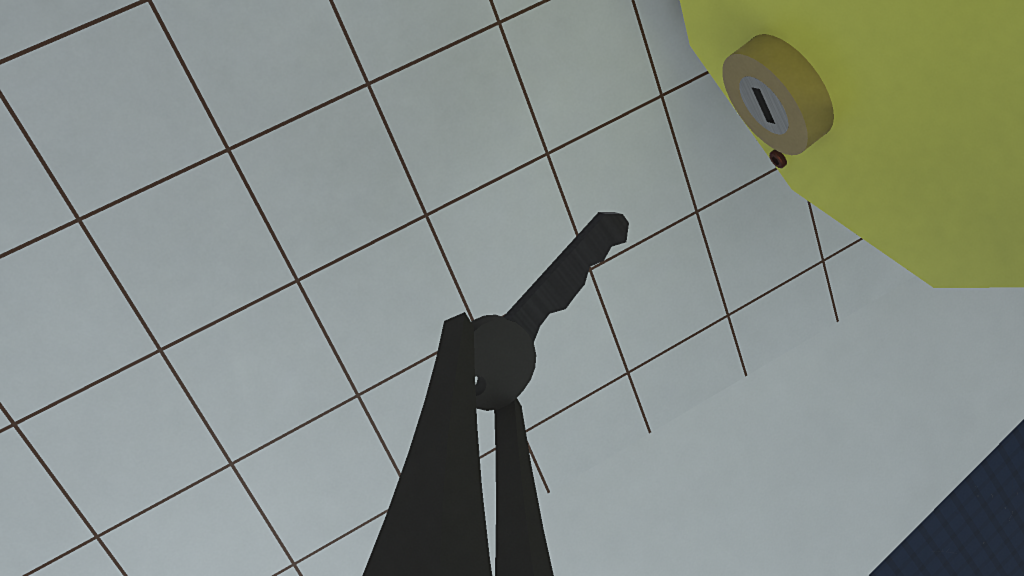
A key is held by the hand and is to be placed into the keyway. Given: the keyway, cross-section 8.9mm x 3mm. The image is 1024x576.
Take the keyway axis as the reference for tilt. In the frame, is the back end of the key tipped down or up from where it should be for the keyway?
down
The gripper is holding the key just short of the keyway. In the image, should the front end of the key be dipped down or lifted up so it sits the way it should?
down
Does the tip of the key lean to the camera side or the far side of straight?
It leans to the far side, by 5°.
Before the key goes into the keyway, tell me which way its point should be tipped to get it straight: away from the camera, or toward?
Toward
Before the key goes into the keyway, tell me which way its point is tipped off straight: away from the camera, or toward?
Away
